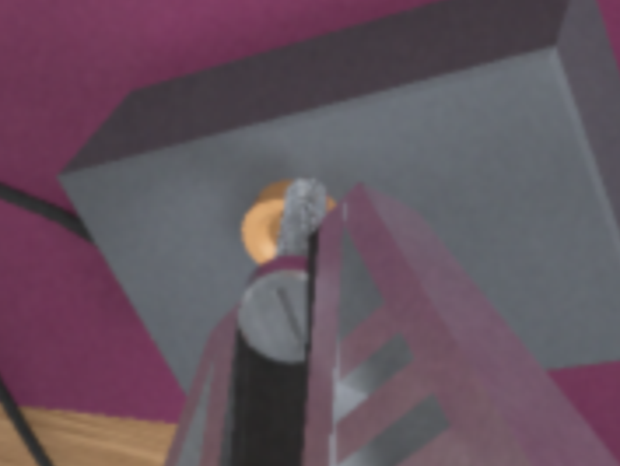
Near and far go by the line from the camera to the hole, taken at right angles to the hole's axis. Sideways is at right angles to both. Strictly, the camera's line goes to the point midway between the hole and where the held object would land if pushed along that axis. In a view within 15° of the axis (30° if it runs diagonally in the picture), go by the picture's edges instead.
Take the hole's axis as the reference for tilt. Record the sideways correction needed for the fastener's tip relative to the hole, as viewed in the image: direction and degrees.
Right, 7.4°

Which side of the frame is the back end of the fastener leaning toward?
Right

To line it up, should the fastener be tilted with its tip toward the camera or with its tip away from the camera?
Tilt it 18.4° with its tip toward the camera.

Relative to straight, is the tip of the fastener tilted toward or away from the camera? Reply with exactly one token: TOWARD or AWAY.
AWAY

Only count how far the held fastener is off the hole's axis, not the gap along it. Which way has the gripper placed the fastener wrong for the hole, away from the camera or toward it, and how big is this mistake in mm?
Toward the camera, 7 mm.
